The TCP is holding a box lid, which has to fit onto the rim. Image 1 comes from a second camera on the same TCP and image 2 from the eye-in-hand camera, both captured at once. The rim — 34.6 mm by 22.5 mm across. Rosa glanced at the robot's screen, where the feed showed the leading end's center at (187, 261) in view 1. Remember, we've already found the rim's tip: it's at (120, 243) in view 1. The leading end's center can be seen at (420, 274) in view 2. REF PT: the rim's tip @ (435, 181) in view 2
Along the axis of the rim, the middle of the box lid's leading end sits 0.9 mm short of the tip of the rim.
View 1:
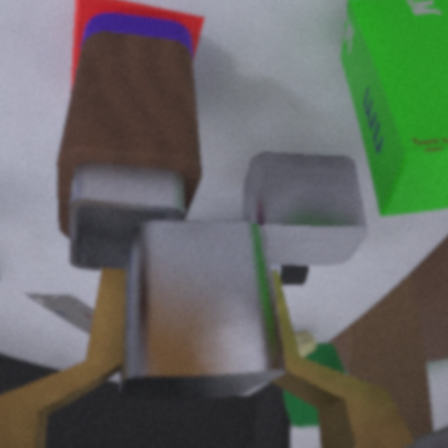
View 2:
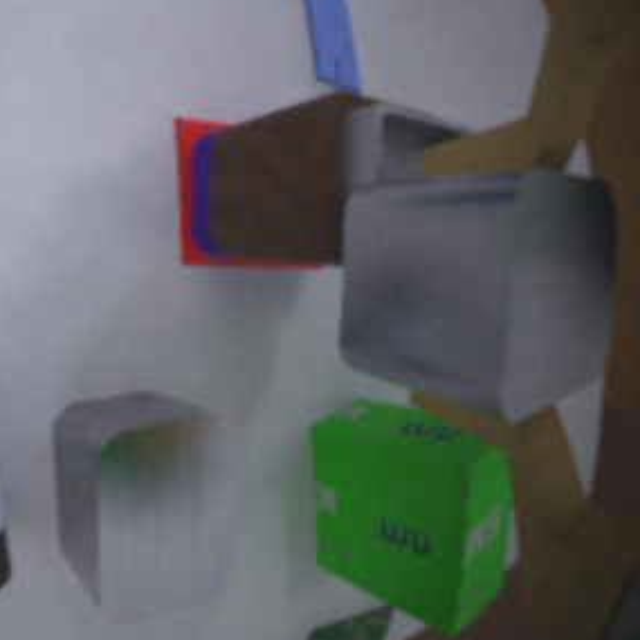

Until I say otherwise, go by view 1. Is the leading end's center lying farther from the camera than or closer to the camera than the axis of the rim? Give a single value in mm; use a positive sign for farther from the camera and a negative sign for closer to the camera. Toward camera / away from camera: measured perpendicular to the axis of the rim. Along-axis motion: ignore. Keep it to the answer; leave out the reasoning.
7.4
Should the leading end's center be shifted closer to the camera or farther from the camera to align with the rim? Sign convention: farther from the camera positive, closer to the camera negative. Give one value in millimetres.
-7.4
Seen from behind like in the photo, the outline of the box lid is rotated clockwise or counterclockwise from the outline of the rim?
counterclockwise
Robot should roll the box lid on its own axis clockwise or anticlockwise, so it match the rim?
clockwise
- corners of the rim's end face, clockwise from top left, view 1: (69, 196), (188, 208), (160, 276), (69, 267)
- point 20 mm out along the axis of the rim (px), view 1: (116, 328)
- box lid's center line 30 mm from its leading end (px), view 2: (570, 288)
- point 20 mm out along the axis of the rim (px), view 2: (526, 172)
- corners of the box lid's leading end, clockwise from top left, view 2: (341, 182), (479, 191), (473, 347), (333, 375)
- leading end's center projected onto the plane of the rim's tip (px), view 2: (417, 274)
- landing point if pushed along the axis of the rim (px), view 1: (187, 257)
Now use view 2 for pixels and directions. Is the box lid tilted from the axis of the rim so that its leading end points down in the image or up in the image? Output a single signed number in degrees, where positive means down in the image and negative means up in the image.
0
